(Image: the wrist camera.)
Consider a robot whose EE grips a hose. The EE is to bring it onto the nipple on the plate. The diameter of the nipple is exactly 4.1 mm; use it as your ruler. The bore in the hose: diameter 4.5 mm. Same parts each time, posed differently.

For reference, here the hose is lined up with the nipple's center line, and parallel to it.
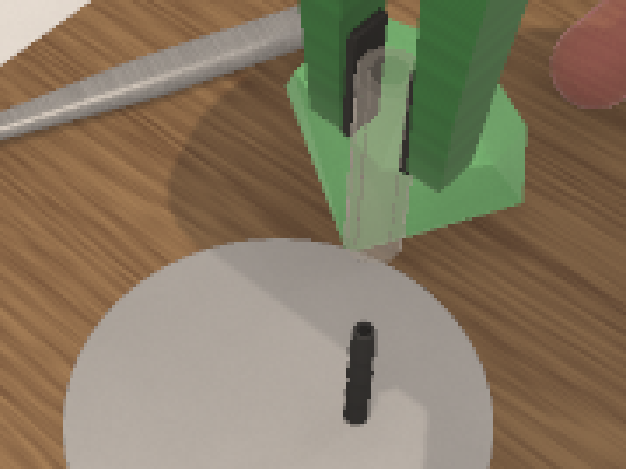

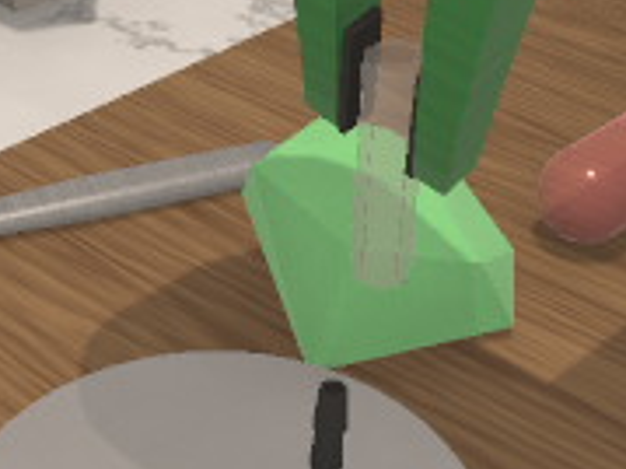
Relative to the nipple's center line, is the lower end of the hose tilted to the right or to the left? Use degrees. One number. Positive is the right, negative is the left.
2

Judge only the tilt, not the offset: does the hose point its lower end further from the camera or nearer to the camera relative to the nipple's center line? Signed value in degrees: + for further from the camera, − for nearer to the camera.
2

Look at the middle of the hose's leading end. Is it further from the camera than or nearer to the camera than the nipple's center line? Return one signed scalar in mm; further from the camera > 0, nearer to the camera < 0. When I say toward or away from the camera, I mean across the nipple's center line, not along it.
22
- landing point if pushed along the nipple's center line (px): (378, 280)
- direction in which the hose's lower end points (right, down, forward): [-0.02, 0.78, 0.62]

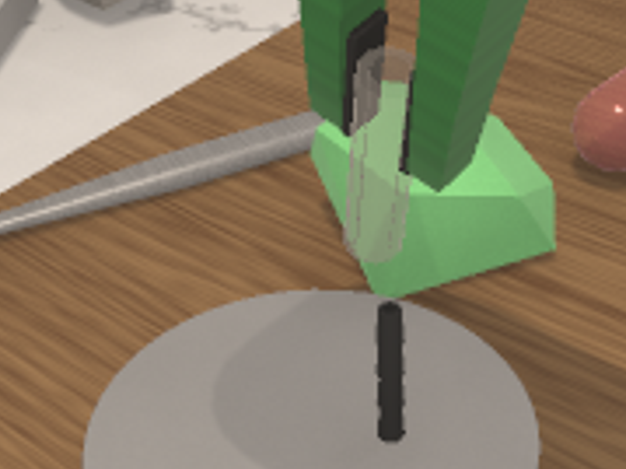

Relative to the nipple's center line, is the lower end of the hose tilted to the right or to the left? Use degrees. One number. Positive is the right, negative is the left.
-4

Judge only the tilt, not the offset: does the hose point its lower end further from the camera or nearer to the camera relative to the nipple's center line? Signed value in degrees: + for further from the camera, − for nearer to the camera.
16

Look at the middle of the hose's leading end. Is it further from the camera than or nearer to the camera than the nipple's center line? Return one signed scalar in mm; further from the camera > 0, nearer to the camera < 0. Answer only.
-2
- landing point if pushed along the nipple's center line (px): (374, 320)
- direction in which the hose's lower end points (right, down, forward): [-0.01, 0.58, 0.81]

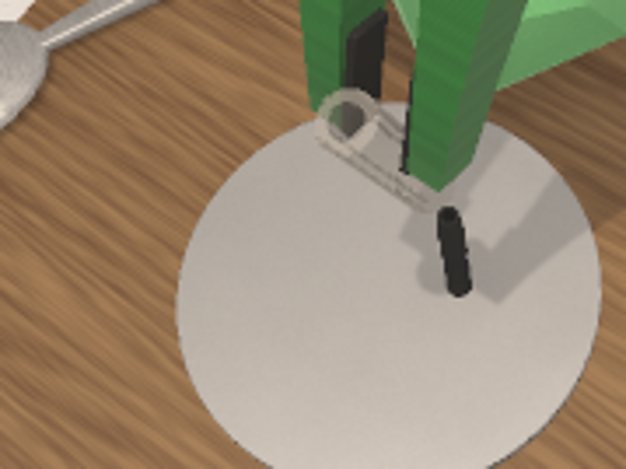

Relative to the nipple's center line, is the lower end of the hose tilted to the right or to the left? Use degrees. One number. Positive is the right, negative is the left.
14

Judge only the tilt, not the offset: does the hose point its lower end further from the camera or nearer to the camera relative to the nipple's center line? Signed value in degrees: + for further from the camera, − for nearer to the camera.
12

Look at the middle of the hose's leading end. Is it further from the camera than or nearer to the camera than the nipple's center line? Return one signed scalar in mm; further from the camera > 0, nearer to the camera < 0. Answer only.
-2
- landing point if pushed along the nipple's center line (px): (436, 229)
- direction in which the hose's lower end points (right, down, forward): [0.39, 0.16, 0.91]

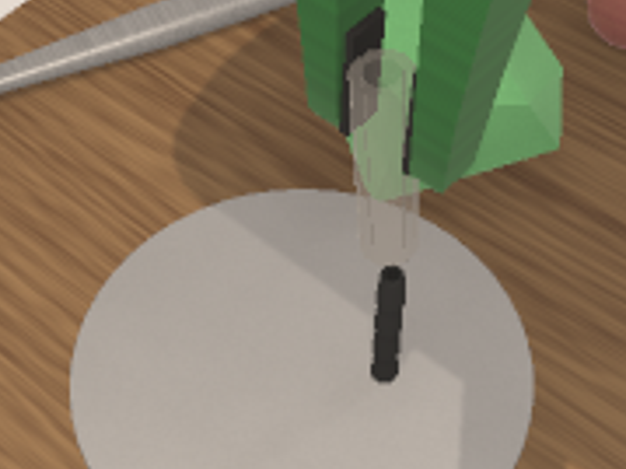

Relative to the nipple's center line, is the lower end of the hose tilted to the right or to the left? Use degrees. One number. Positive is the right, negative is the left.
4

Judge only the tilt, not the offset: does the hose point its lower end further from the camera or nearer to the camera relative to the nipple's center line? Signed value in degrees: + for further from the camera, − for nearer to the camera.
0

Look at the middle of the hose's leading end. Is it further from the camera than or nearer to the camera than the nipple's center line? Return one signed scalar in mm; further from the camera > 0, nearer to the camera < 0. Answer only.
1
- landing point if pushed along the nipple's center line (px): (387, 265)
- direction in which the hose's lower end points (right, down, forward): [0.08, 0.59, 0.80]

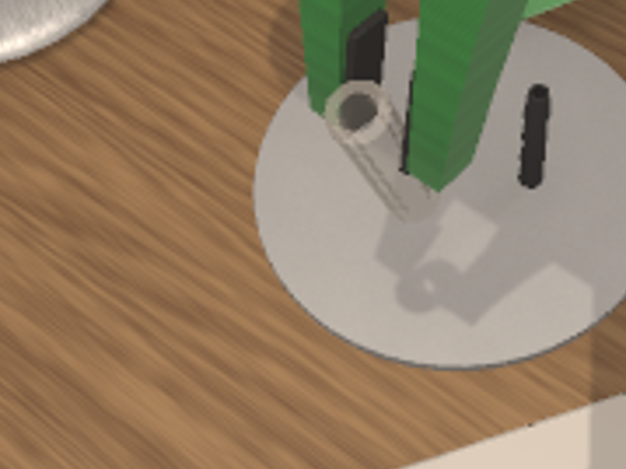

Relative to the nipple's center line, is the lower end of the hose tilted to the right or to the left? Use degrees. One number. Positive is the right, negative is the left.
9

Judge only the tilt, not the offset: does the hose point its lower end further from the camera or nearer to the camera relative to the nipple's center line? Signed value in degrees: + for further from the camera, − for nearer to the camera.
13

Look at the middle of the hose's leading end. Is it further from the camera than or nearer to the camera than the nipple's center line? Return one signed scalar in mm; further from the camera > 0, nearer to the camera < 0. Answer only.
-26
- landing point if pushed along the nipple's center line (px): (416, 244)
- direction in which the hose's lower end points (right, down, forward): [0.29, 0.23, 0.93]

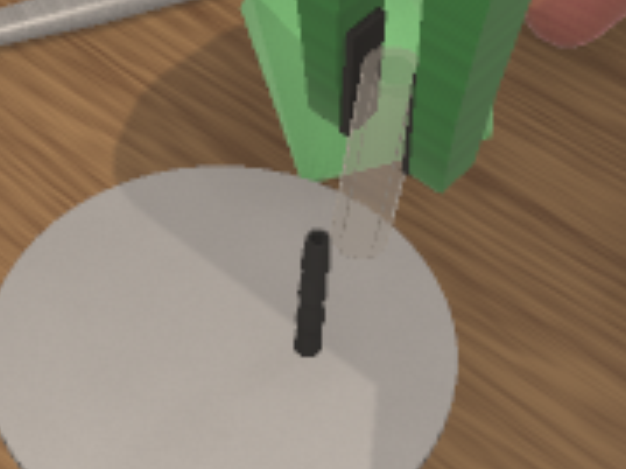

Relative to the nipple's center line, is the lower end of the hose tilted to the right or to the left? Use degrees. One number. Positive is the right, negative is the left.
-3

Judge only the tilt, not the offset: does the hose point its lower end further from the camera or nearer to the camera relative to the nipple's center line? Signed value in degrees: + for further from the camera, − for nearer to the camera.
3

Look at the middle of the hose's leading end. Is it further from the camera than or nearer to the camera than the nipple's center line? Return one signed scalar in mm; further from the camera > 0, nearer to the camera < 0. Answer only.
1
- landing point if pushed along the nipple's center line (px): (358, 239)
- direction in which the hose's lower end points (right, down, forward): [-0.09, 0.56, 0.82]

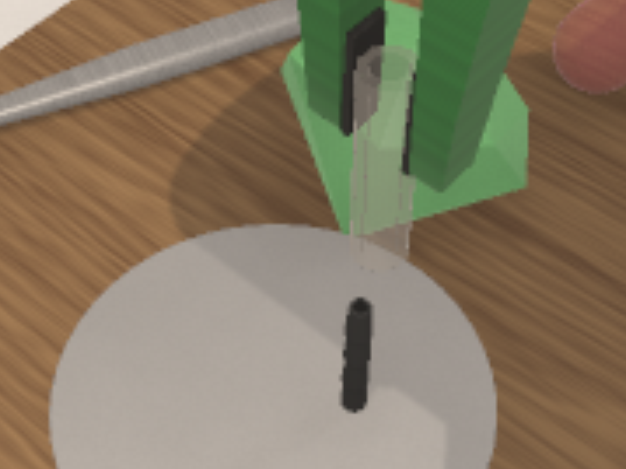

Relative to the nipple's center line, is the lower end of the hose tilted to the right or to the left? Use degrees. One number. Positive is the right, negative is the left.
1

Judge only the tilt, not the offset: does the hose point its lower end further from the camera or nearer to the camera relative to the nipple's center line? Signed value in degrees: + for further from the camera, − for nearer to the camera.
-2

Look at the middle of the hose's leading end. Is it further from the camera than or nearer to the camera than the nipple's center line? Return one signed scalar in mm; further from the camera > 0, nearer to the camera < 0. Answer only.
0
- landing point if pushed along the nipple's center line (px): (373, 310)
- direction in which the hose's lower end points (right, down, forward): [0.01, 0.64, 0.77]
